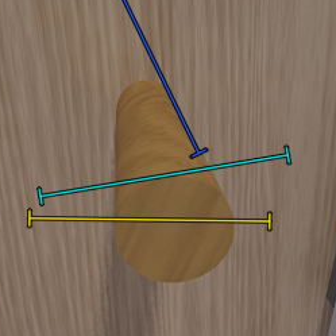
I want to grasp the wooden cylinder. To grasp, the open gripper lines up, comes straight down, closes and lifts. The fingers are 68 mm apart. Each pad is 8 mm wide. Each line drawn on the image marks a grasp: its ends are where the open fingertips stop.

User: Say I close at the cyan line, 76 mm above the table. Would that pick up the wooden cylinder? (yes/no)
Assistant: yes
